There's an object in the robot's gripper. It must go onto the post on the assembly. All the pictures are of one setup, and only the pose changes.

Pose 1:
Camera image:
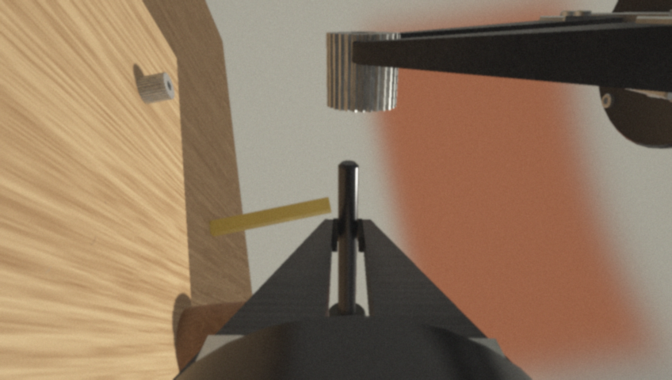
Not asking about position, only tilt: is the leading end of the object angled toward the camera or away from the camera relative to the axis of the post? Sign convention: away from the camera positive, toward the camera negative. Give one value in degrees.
0
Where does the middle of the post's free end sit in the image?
(348, 162)
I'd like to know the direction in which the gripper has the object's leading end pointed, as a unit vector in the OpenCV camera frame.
[0.00, 0.92, 0.39]

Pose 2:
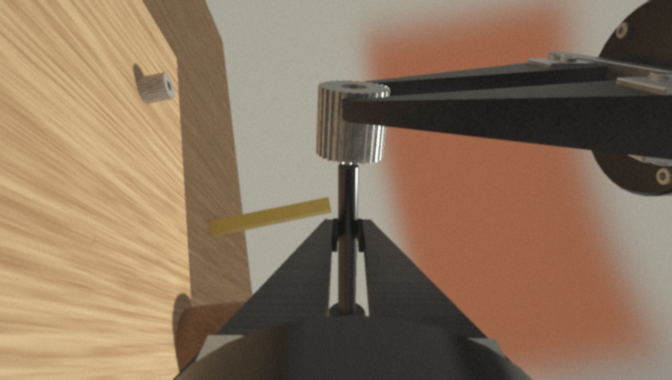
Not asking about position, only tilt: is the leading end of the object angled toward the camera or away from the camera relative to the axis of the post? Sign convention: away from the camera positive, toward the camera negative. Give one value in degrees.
1
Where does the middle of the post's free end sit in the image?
(348, 162)
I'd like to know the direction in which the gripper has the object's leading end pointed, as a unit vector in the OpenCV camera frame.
[-0.05, 0.91, 0.41]

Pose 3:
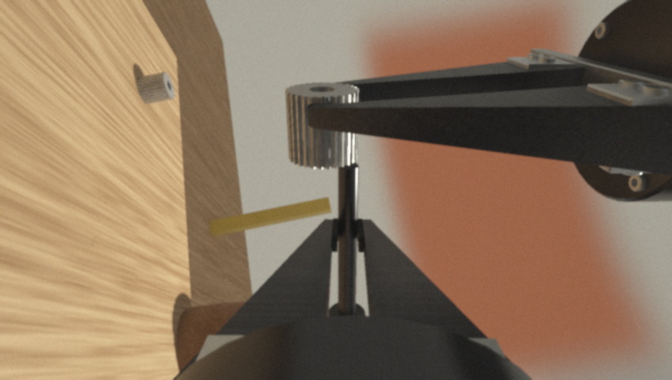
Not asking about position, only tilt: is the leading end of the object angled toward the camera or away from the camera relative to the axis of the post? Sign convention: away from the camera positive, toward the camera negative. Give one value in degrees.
2
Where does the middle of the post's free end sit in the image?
(348, 162)
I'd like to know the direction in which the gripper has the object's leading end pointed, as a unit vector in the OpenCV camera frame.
[0.00, 0.90, 0.43]

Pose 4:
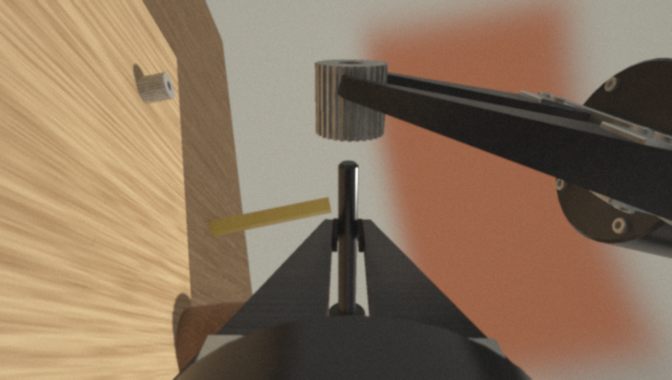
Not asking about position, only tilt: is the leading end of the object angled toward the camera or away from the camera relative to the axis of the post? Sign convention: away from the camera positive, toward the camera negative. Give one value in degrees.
0
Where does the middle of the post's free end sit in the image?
(348, 162)
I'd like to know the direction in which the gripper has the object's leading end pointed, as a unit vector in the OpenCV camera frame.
[-0.01, 0.92, 0.39]
